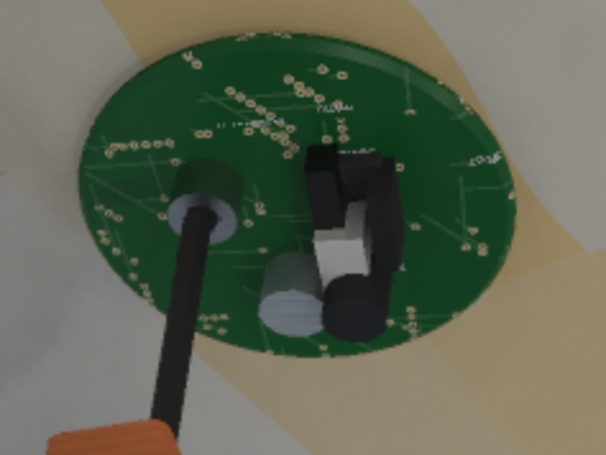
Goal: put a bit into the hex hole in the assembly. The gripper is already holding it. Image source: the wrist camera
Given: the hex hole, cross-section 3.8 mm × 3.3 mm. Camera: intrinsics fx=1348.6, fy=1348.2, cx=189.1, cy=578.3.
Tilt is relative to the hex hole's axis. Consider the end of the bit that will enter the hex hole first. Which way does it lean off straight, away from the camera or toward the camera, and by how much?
Toward the camera, 8°

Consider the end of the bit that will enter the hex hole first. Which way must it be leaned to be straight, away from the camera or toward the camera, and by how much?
Away from the camera, 8°

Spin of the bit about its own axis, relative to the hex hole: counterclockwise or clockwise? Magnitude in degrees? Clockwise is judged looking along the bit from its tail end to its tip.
Hard to tell from this view: probably between 6 deg clockwise and 22 deg counterclockwise. A closer look or another angle would help.

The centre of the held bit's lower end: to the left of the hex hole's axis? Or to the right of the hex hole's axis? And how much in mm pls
0 mm

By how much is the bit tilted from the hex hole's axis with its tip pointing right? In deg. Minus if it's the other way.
-2

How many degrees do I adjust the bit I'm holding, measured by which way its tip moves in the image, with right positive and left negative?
2°

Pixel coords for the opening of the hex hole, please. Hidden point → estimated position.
(202, 219)

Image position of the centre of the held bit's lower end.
(197, 219)

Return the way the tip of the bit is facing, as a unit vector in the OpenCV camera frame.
[0.14, -0.93, 0.34]

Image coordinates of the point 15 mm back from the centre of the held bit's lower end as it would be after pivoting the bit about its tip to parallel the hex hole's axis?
(173, 333)

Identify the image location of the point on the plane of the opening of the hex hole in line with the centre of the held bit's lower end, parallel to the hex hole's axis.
(198, 217)
